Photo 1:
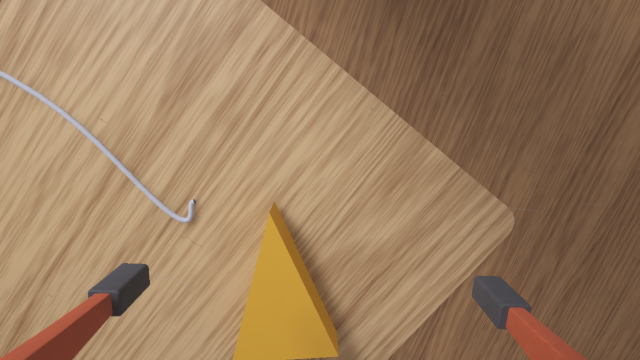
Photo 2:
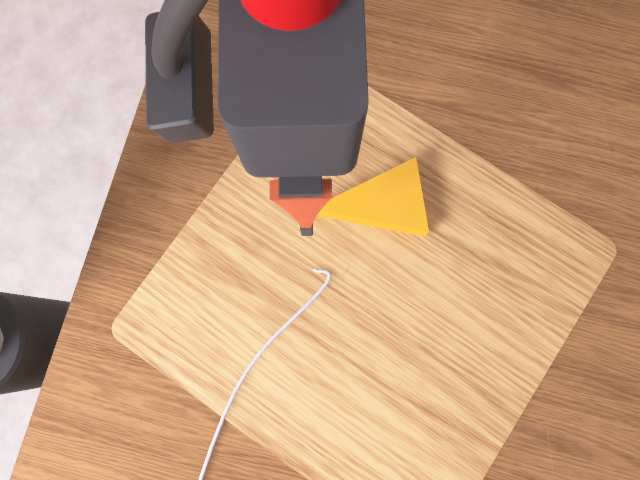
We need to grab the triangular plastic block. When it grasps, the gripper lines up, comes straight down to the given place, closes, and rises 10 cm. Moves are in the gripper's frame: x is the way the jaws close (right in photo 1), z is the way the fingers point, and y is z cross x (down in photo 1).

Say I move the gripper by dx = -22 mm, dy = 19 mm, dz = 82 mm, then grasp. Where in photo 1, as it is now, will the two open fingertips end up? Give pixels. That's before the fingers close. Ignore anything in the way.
[183, 232] and [367, 239]

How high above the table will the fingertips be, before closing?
16 mm

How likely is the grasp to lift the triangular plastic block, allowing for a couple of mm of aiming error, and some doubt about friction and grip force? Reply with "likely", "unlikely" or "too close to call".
likely

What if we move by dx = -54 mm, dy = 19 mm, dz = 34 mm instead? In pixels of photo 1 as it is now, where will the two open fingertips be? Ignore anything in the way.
[68, 271] and [312, 279]

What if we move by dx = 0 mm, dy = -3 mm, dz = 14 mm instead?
[167, 250] and [456, 260]

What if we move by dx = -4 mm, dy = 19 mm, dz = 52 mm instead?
[195, 257] and [411, 265]
